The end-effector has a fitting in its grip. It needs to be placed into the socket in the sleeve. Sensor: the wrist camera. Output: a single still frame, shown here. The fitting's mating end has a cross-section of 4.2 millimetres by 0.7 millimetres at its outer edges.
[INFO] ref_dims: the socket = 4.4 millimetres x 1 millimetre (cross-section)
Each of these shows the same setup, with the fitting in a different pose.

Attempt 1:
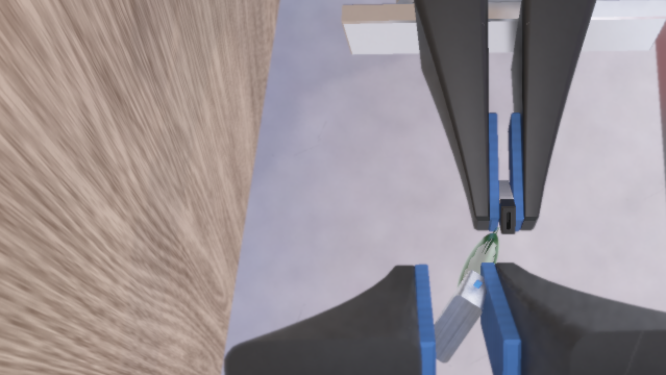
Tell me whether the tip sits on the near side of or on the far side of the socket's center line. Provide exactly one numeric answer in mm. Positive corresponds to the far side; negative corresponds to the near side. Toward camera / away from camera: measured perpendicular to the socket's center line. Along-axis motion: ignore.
-0.9
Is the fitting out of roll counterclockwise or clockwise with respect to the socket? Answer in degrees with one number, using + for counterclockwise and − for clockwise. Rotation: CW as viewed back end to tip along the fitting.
-30.8
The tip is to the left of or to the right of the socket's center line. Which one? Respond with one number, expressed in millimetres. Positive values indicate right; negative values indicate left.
-3.9
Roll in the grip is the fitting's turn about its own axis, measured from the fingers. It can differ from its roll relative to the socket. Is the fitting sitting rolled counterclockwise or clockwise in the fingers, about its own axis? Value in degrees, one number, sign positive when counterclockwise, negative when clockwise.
-30.9
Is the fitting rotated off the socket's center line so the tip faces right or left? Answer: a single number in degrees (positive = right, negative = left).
+10.8
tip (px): (493, 234)
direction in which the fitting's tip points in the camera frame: [0.25, -0.25, 0.94]

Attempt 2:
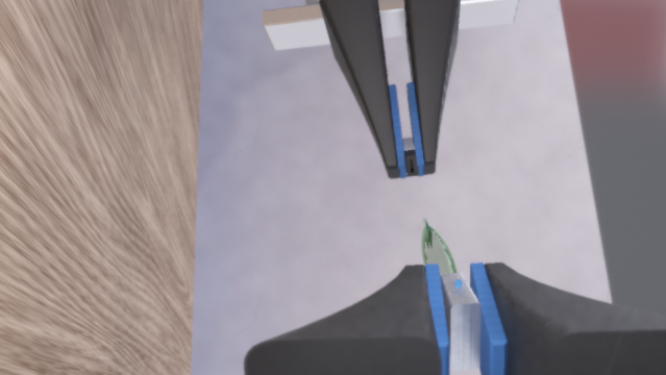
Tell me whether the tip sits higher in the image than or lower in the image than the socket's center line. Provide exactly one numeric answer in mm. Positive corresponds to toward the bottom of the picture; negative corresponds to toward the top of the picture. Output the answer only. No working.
-1.3
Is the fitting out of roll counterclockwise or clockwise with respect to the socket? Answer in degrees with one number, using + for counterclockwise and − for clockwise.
-5.2
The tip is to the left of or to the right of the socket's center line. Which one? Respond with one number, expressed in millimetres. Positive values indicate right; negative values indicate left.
+0.3
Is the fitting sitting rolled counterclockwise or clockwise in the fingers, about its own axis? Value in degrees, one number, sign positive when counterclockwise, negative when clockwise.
-0.2
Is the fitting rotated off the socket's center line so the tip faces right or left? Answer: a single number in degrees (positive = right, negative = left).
-4.4
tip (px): (424, 226)
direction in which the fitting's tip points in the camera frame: [-0.13, -0.31, 0.94]
